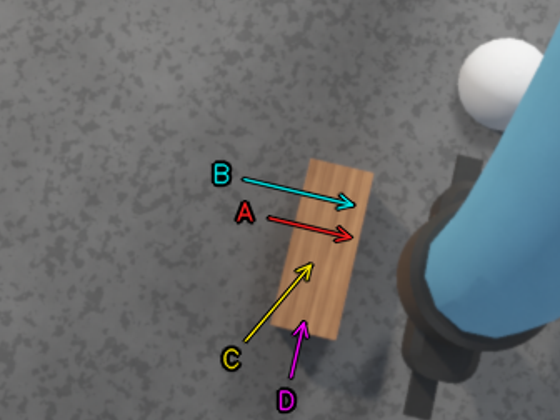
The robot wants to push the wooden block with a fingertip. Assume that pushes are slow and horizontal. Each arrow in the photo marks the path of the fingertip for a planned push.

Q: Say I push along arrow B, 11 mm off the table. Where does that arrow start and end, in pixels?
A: From (243, 179) to (352, 204)

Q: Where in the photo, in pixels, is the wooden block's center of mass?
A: (321, 250)

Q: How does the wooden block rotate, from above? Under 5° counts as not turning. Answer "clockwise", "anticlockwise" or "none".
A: clockwise
